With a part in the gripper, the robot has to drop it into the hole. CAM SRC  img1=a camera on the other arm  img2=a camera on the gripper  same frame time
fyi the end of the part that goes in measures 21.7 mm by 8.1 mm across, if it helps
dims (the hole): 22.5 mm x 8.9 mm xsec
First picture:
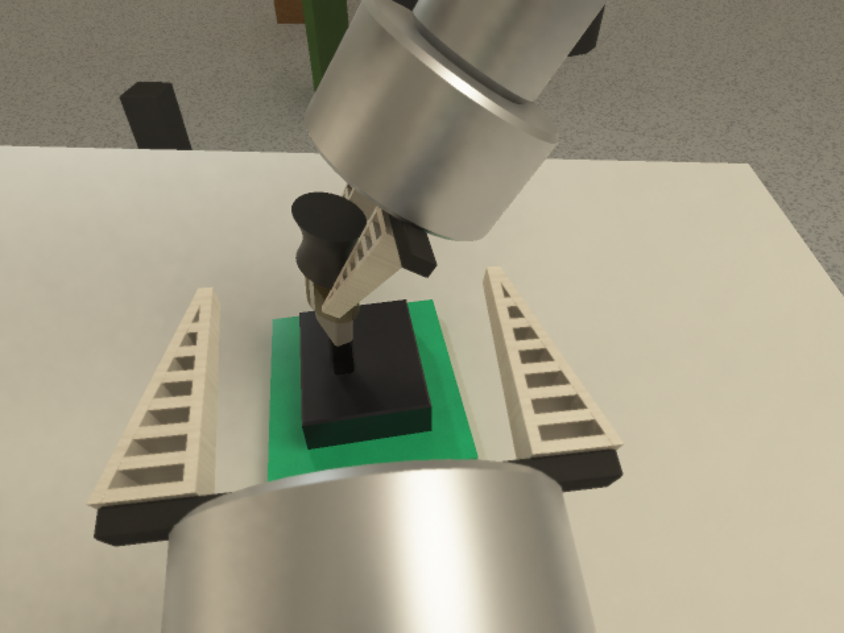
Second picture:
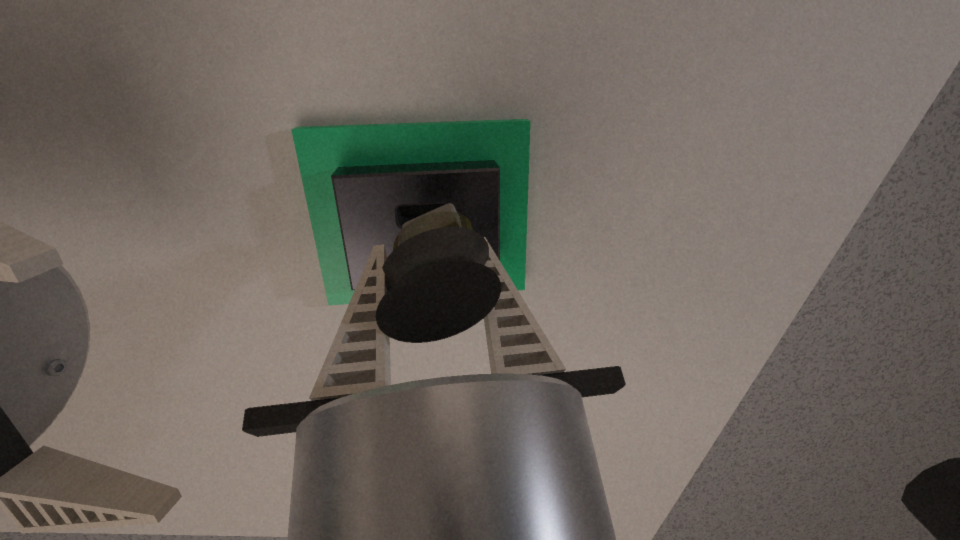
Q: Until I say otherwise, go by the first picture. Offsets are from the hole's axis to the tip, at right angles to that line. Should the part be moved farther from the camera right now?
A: No

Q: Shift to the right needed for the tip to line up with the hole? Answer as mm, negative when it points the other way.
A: 1.8

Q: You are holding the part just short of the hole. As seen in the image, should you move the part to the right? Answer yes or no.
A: Yes

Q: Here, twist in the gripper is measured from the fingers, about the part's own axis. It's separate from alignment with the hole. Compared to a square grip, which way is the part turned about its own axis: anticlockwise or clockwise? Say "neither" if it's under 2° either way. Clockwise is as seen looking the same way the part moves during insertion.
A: Anticlockwise

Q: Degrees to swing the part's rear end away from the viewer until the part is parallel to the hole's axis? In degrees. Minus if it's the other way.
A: -1

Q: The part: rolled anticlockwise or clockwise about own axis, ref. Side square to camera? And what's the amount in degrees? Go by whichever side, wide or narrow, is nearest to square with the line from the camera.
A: 24° anticlockwise

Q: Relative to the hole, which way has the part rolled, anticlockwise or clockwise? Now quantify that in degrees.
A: 22° anticlockwise

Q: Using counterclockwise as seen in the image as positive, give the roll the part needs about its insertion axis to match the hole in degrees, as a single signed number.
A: -22

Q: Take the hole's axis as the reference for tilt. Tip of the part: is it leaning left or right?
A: Left.
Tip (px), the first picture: (333, 329)
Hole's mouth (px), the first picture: (342, 353)
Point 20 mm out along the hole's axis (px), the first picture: (336, 320)
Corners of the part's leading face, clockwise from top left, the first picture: (315, 317), (331, 312), (353, 341), (336, 346)
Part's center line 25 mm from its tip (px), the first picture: (331, 282)
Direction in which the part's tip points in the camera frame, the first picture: [-0.07, 0.76, 0.65]
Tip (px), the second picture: (430, 221)
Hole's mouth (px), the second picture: (424, 215)
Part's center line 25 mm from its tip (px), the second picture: (433, 251)
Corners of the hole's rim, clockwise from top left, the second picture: (396, 206), (451, 203), (452, 224), (398, 227)
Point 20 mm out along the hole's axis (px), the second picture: (425, 232)
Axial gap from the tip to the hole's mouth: 13.0 mm
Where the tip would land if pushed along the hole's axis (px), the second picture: (430, 210)
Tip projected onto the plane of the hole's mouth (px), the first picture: (337, 350)

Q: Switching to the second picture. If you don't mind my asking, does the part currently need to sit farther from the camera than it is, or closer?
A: farther

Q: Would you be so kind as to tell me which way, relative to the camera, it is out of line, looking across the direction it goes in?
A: Toward the camera
